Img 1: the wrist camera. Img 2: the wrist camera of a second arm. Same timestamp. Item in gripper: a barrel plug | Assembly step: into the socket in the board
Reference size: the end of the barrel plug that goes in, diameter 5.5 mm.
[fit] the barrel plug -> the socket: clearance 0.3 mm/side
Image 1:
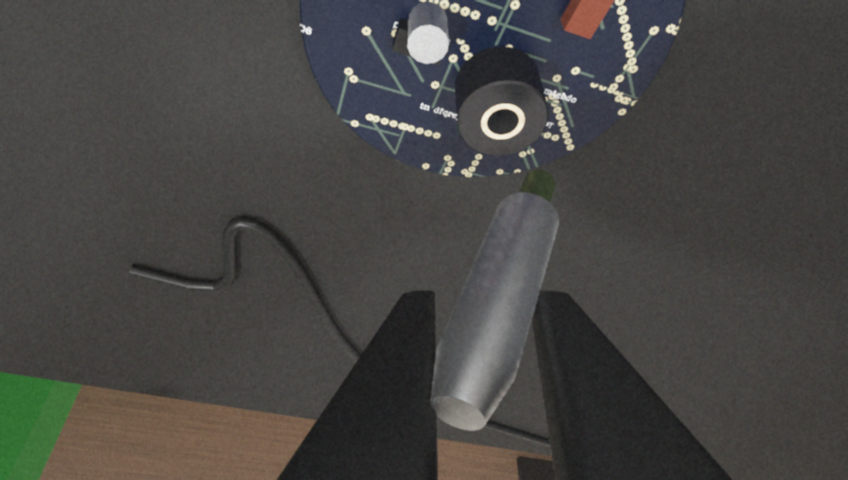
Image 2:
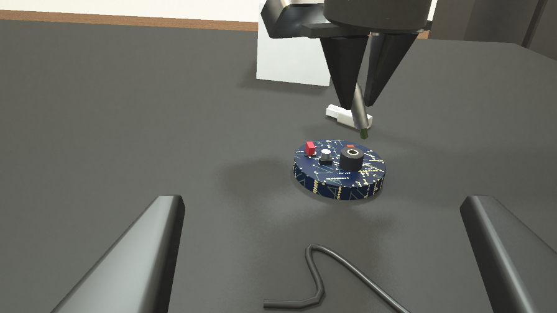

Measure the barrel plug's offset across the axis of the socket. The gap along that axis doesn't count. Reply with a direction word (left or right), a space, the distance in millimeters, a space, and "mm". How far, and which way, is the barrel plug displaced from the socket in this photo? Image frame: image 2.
right 6.4 mm

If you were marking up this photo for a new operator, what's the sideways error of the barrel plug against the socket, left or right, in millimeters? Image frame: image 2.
Right, 6.4 mm

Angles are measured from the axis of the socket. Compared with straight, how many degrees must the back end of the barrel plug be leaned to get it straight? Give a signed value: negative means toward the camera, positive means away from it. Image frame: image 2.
+10°

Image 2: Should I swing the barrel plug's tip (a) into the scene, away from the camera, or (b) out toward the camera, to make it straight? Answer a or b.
b

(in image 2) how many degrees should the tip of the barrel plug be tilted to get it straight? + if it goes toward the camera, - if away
+10°

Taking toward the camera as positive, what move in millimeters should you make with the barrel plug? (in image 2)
1.8 mm

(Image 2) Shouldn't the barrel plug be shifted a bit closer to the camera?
Yes

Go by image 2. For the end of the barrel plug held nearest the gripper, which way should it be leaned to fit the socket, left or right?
right
